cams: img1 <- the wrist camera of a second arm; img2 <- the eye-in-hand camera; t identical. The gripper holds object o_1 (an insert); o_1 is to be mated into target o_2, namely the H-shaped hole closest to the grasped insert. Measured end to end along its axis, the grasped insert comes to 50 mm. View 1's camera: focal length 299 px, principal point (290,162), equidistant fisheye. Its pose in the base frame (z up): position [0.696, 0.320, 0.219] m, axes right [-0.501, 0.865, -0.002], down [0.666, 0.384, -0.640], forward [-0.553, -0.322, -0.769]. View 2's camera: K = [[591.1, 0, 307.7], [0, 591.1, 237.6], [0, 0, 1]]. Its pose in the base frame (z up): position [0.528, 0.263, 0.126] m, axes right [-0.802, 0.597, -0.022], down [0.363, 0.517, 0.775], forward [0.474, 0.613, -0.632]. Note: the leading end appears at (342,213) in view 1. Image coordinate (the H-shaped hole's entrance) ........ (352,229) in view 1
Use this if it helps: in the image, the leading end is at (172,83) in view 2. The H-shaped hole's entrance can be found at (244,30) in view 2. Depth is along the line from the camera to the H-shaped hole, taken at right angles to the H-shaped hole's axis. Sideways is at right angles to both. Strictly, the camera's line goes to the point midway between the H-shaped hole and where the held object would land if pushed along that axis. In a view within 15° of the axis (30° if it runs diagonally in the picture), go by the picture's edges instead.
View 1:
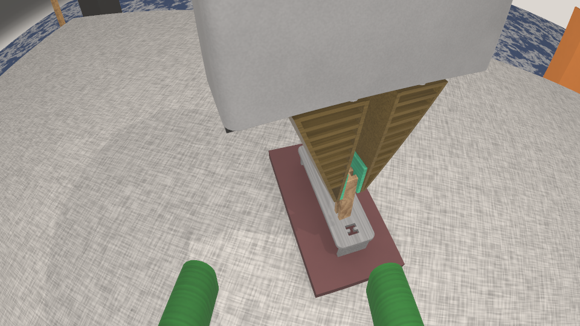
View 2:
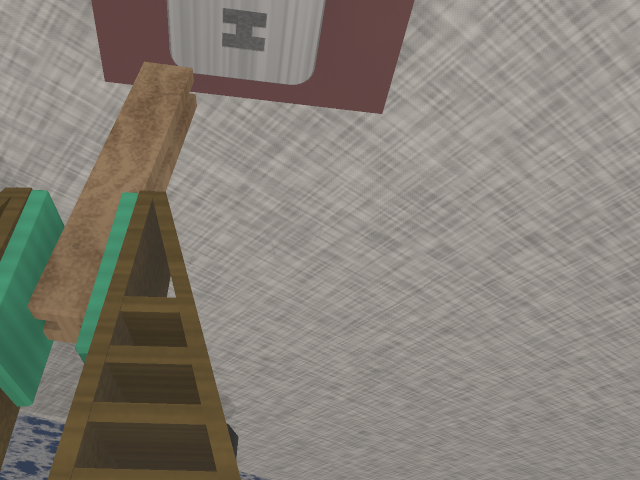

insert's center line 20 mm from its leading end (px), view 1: (344,200)
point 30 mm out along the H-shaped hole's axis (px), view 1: (359,209)
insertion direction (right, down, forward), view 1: [0.00, 0.64, 0.77]
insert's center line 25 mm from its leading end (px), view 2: (129,185)
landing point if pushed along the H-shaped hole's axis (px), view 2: (192,9)
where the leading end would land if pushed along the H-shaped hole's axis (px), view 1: (337,229)
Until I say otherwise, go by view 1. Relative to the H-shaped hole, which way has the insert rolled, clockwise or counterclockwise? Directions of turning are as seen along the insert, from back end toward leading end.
counterclockwise
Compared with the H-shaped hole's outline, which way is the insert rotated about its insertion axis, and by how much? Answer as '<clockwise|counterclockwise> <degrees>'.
counterclockwise 4
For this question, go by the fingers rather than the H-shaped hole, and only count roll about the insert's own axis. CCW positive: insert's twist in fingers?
-3°
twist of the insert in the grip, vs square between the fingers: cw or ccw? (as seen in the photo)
cw
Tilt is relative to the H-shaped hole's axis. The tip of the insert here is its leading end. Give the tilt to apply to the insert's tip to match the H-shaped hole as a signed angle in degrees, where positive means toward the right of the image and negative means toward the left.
-3°
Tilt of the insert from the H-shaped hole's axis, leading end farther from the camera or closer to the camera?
farther
